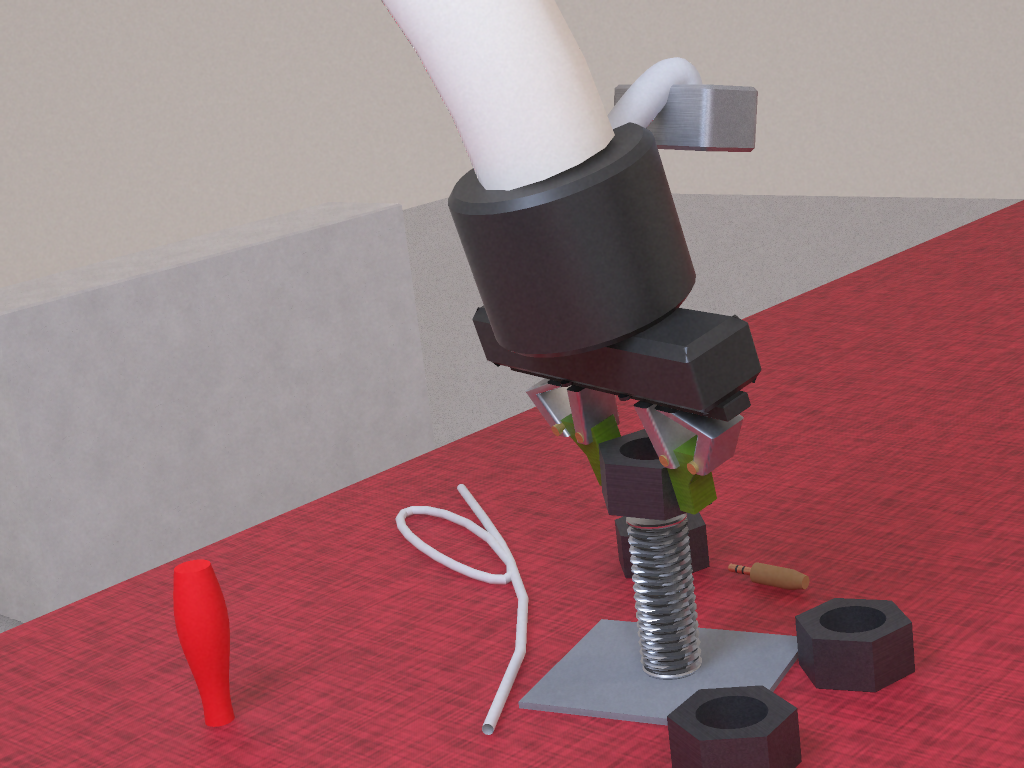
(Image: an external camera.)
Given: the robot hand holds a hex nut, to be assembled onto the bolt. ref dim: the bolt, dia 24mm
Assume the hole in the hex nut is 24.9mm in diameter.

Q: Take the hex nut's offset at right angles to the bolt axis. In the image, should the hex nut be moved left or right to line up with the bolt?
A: Left
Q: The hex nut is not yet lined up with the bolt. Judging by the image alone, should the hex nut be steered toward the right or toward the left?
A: Toward the left
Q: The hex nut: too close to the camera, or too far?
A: Too close
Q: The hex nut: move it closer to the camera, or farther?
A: Farther
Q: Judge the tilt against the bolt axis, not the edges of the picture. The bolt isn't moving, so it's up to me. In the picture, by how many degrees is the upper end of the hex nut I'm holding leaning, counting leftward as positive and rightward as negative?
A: -2°
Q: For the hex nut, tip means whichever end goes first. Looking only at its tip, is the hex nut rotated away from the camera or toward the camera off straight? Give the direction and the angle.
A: Away from the camera, 3°
